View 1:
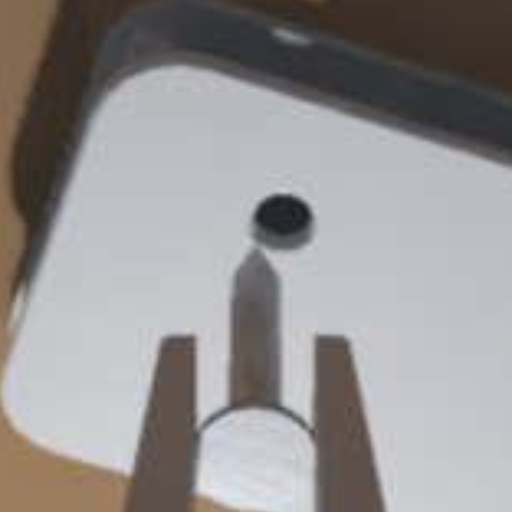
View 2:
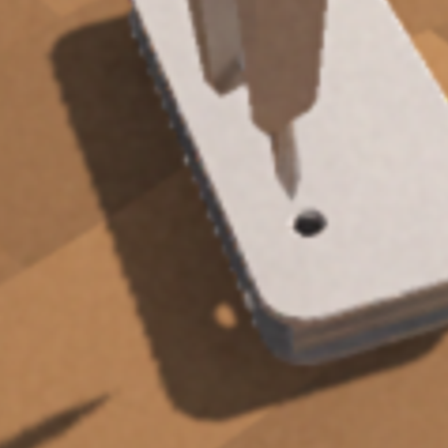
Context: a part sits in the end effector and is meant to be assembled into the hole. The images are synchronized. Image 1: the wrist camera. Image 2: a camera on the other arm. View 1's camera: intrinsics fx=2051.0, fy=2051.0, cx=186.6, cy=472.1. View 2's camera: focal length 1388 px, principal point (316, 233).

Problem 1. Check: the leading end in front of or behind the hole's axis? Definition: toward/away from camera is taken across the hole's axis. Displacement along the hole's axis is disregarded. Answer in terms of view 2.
in front

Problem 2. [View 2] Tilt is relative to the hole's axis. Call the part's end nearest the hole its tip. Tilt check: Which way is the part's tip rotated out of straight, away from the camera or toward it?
The tip is rotated 2° away from the camera.

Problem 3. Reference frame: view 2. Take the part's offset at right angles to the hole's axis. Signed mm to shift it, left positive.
-2 mm

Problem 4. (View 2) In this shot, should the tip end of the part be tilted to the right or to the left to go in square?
It should be tilted to the left.
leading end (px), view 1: (256, 247)
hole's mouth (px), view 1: (283, 221)
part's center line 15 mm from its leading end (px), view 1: (255, 353)
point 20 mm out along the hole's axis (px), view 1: (280, 372)
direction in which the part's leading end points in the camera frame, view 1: [0.03, -0.58, 0.81]
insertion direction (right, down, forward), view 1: [0.04, -0.64, 0.77]
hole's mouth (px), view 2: (307, 222)
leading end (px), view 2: (292, 199)
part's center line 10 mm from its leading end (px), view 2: (285, 152)
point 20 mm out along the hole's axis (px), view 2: (304, 127)
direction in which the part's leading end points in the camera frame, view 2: [0.09, 0.62, 0.78]
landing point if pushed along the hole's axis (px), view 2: (294, 244)
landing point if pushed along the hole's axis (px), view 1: (258, 177)
